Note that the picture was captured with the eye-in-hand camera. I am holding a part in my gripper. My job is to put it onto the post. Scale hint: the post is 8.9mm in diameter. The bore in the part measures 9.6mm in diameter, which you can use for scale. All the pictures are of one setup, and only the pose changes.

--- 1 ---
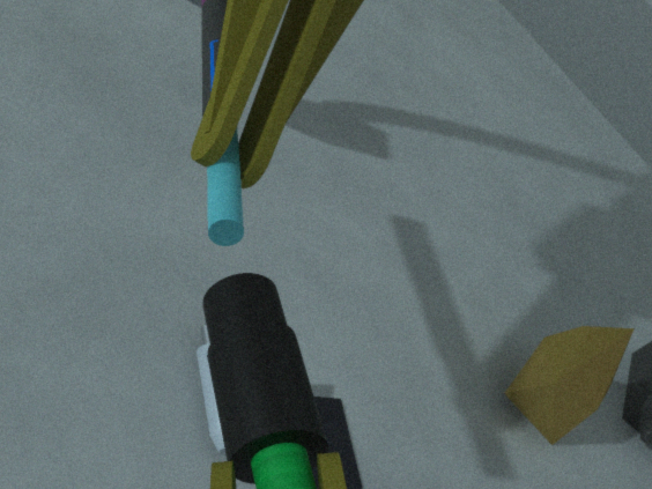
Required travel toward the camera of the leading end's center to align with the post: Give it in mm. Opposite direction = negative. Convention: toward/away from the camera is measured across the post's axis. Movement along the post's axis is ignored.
2
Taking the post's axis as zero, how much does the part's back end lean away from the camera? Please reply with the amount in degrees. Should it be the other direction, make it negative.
2
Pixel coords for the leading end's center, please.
(240, 298)
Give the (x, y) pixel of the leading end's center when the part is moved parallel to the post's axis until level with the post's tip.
(236, 237)
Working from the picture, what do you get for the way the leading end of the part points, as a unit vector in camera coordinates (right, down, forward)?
[-0.20, -0.72, 0.66]

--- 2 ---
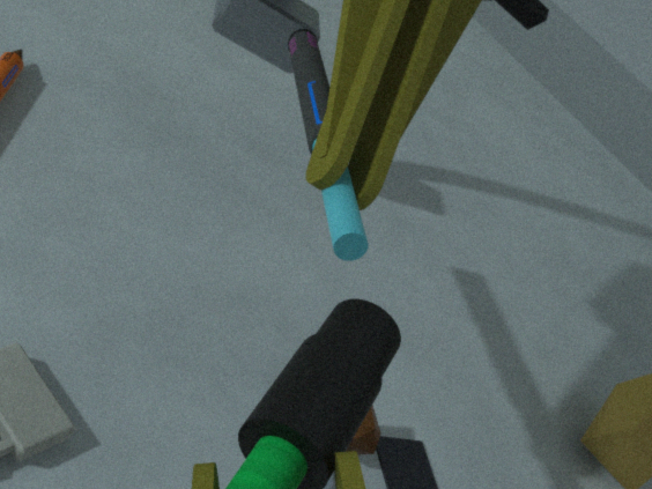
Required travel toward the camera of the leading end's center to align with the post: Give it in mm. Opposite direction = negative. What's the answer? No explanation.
4
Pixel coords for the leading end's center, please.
(365, 329)
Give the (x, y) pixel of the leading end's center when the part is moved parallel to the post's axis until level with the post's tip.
(349, 259)
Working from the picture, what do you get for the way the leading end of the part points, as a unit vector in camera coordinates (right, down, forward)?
[0.48, -0.55, 0.68]

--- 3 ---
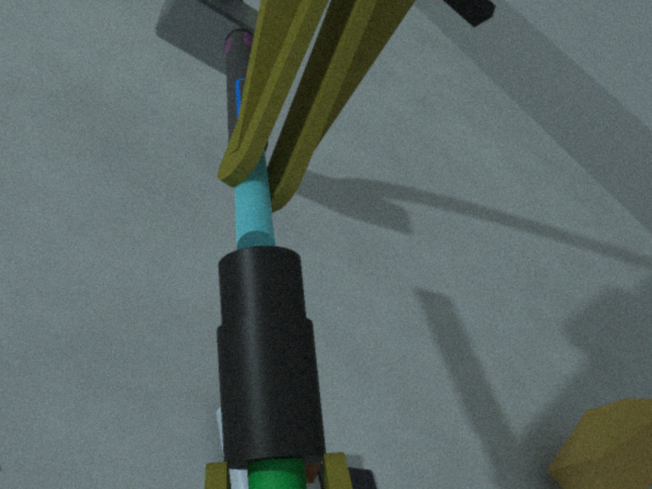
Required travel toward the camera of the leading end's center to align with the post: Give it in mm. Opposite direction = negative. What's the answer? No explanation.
-5
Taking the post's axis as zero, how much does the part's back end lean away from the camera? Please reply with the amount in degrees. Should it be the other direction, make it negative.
34
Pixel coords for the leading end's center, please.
(259, 261)
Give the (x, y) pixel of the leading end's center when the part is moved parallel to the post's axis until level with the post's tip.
(256, 227)
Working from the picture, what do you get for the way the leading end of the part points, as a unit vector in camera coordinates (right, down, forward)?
[-0.08, -0.94, 0.34]

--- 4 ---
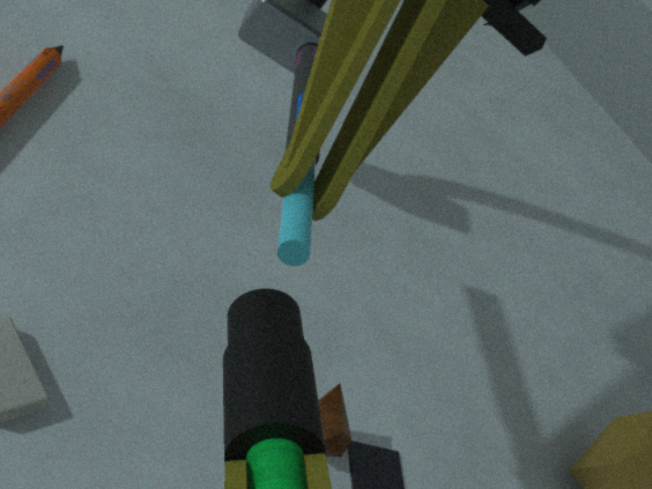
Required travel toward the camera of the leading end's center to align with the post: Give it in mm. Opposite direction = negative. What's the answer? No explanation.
-3
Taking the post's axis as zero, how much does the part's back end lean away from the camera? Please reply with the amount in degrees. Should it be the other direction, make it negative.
-1
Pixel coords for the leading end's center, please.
(263, 316)
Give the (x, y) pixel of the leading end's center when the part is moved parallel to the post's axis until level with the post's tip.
(273, 242)
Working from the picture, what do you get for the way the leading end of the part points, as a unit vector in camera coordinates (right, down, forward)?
[-0.05, -0.62, 0.79]

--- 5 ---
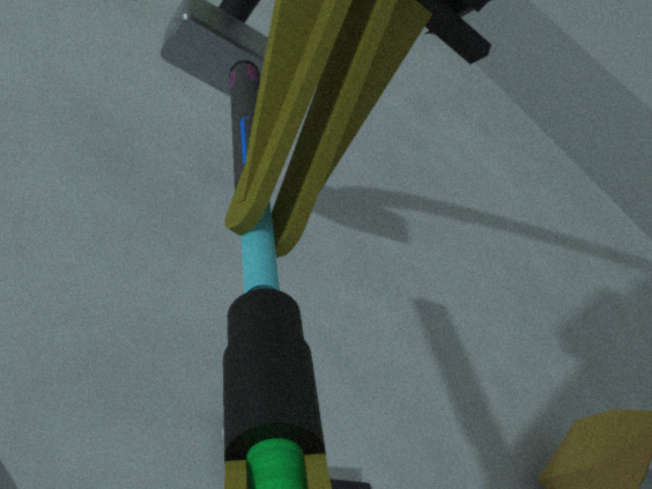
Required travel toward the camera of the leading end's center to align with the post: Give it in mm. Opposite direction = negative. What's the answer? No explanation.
0
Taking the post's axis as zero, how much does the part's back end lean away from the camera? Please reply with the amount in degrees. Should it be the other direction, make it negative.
0
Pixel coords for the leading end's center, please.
(263, 316)
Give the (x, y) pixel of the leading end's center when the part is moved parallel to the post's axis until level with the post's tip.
(262, 298)
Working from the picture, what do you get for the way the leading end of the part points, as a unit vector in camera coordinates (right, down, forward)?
[-0.05, -0.62, 0.79]

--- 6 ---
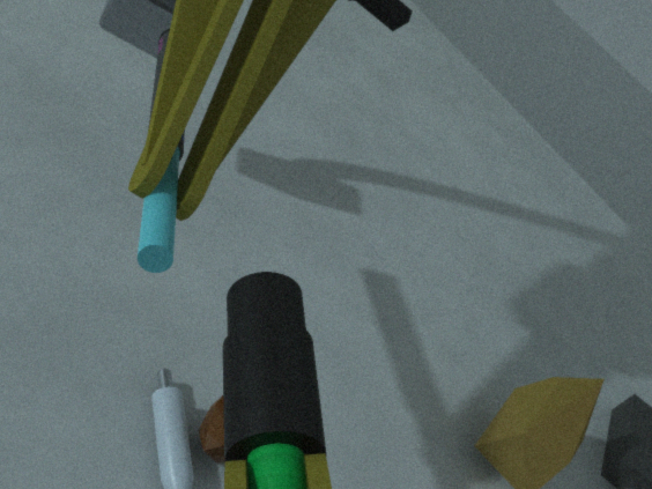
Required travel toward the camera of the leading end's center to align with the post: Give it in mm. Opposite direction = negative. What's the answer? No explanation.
-3
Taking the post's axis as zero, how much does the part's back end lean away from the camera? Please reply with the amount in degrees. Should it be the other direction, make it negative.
8
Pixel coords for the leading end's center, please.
(264, 296)
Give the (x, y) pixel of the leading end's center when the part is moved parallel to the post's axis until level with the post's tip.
(260, 251)
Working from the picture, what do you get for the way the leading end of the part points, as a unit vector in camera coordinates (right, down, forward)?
[-0.05, -0.73, 0.68]

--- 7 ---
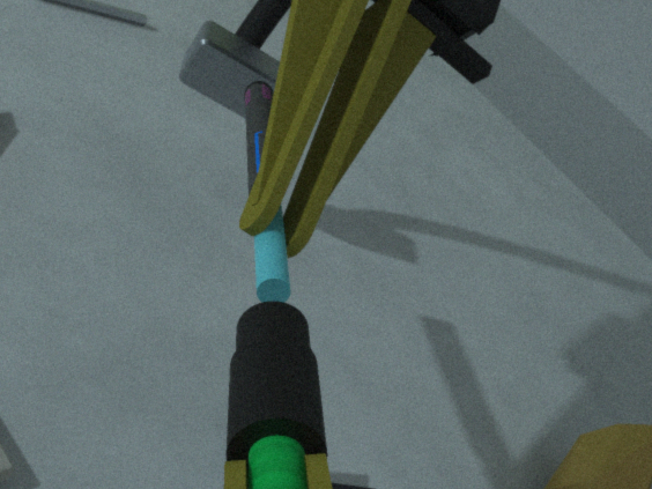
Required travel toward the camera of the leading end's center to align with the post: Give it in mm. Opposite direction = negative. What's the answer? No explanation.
-1
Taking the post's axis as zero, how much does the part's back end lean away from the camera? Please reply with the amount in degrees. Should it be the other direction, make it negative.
-3
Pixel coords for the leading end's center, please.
(272, 330)
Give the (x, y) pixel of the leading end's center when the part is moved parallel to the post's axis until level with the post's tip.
(269, 288)
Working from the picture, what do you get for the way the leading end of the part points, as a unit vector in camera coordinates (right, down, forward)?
[-0.01, -0.53, 0.85]

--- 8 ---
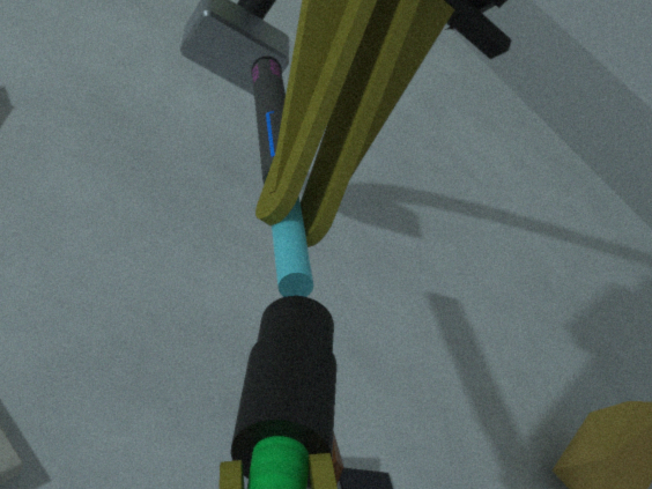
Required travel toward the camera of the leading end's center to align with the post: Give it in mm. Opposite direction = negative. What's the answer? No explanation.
2
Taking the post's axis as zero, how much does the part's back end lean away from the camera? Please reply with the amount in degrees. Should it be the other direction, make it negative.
-5
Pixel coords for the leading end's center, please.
(297, 324)
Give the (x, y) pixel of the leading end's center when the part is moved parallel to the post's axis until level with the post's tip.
(293, 293)
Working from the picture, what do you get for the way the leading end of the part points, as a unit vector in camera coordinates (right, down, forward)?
[0.11, -0.56, 0.82]
